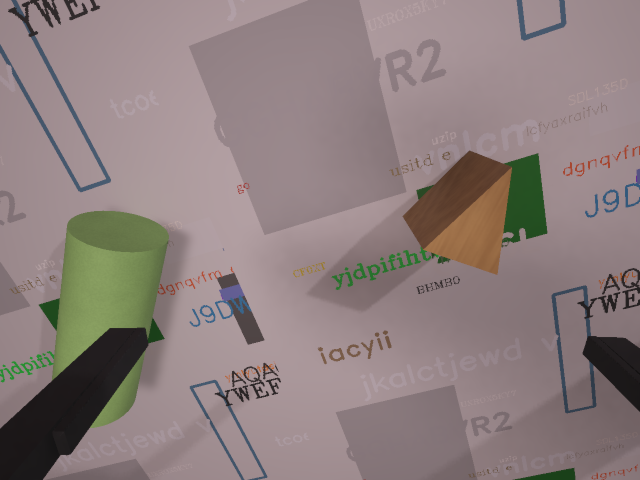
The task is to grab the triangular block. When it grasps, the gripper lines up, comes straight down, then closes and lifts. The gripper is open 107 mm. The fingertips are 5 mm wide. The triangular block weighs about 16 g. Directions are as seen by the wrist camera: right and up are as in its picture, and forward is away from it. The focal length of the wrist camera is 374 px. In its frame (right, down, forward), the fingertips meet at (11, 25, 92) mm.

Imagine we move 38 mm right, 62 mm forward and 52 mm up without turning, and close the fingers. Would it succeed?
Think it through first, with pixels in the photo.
Open fingertips: (309, 171) and (571, 175)
Their height above the table: 20 mm
Way in: clear.
The fingers overlap it by 22 mm from their tips.
Width at the pads: 7 mm
Once gripped, the pads press on it about 20° from head-on.
Weight: about 16 g
Center of mass: (458, 215), 18 mm horizontally from the middle of where it's gripped
The pads can hold that.
Answer: Yes.
